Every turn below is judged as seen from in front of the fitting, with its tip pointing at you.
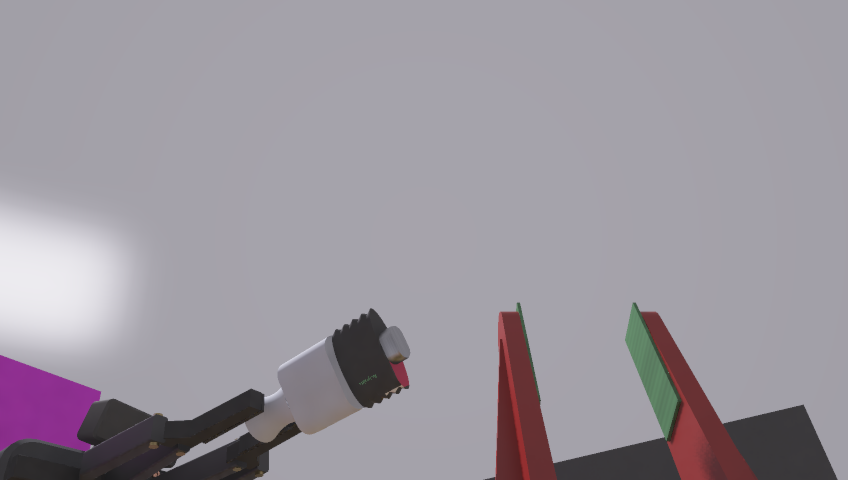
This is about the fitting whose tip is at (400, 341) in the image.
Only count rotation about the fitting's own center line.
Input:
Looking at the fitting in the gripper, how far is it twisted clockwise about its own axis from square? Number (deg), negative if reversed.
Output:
-30
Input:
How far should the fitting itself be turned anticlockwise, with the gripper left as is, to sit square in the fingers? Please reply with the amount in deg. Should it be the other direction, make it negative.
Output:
-30
